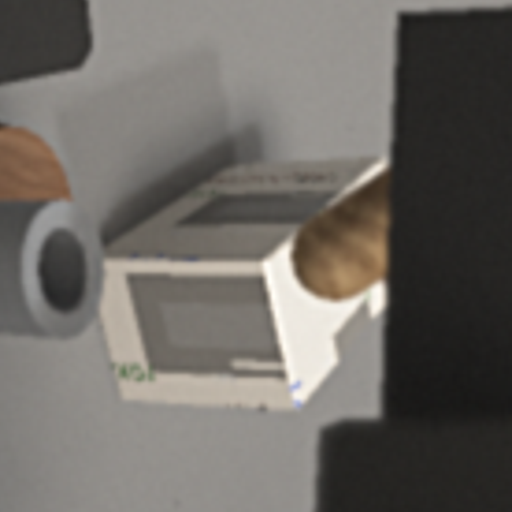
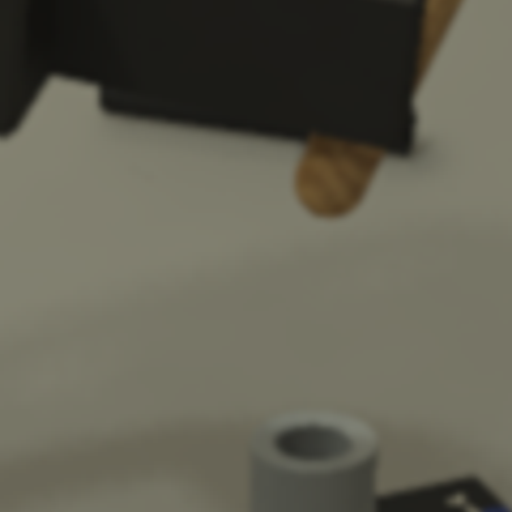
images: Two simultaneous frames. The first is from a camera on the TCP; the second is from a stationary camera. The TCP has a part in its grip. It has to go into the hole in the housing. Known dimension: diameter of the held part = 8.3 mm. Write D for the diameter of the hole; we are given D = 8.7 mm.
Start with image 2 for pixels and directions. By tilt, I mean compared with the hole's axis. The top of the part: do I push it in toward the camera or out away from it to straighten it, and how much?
In toward the camera, 15 degrees
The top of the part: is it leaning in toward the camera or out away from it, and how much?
Out away from the camera, 15 degrees
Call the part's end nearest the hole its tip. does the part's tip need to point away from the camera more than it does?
yes
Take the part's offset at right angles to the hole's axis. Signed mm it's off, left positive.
0.6 mm
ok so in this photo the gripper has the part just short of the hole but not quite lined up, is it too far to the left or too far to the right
too far to the left
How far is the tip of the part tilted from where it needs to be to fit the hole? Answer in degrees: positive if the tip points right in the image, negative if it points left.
-26°
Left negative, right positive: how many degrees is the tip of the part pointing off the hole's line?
-26°
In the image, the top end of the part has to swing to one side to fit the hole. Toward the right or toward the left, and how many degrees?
Toward the left, 26°
